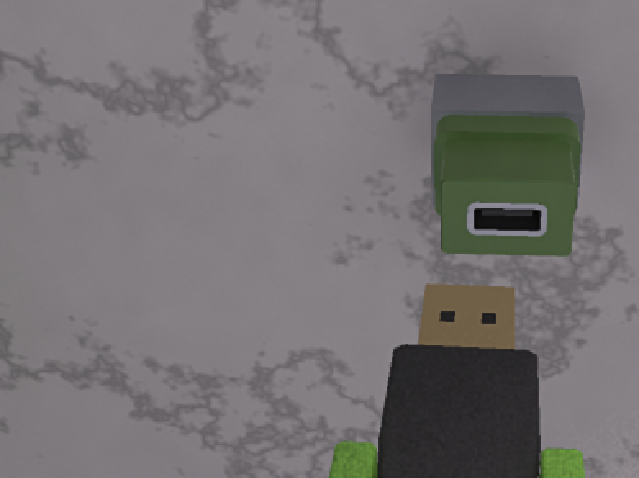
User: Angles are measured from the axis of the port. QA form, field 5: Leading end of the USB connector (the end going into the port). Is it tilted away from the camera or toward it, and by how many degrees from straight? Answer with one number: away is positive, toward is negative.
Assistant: -2°
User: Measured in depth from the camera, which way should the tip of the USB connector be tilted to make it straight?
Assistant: Away from the camera
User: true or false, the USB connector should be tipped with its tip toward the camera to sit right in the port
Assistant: false
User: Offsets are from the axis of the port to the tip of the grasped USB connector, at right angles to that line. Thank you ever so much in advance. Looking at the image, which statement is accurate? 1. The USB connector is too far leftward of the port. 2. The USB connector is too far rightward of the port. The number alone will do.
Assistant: 1
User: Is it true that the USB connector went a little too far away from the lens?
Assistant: No
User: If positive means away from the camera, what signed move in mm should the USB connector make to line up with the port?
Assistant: +18.8 mm
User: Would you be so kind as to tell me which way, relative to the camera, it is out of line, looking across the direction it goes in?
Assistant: Toward the camera
